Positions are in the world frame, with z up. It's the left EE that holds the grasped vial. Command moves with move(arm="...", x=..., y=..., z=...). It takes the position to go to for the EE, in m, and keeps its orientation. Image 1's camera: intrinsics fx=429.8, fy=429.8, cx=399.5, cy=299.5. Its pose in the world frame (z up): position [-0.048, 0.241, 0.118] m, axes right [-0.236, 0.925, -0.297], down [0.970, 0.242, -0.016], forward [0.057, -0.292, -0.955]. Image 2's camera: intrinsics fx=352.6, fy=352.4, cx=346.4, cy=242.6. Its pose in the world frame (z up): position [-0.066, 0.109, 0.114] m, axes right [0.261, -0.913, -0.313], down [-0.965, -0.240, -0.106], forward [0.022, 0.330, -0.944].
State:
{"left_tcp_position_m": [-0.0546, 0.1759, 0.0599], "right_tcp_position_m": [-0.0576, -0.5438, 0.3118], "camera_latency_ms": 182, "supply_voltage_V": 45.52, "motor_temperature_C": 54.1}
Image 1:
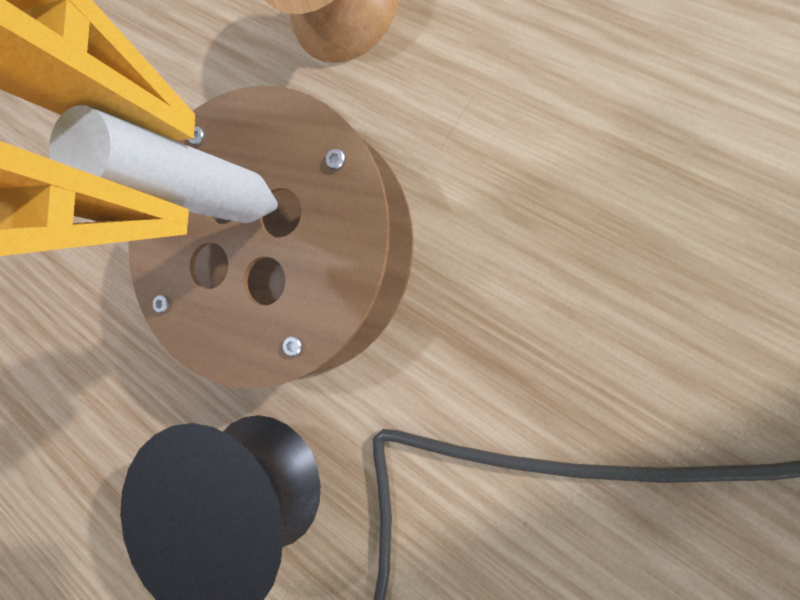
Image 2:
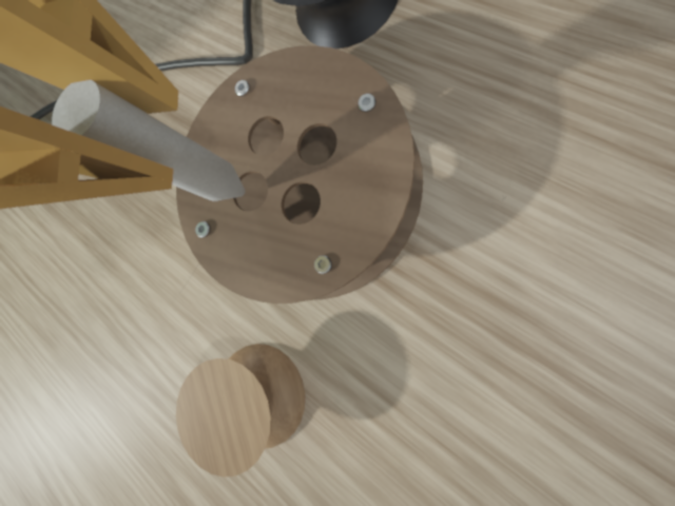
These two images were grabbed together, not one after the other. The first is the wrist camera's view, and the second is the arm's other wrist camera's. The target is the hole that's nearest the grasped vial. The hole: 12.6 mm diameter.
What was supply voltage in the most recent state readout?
45.52 V

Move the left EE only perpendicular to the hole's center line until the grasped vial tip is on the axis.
move(arm="left", x=-0.0534, y=0.1756, z=0.0599)

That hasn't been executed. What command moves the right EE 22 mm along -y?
move(arm="right", x=-0.0576, y=-0.5658, z=0.3118)
